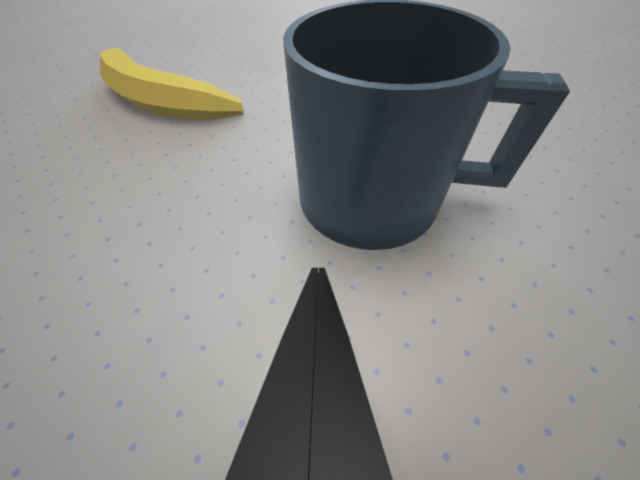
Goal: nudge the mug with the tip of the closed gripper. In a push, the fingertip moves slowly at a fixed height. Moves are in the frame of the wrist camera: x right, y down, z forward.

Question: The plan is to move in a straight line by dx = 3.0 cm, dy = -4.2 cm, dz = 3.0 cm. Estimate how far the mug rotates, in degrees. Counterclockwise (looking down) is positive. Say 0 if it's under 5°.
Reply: 0
